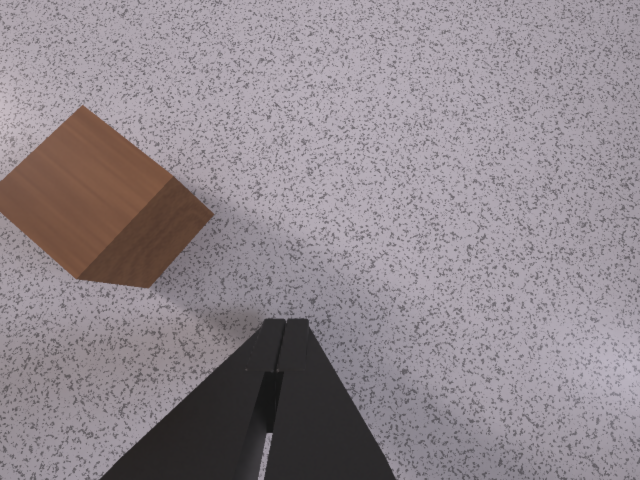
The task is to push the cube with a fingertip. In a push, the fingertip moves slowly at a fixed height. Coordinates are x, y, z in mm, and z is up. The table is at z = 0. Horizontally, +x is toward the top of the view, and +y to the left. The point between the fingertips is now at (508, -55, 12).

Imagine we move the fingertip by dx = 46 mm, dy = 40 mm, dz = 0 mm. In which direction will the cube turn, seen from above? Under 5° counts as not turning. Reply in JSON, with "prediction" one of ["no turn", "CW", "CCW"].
{"prediction": "CCW"}
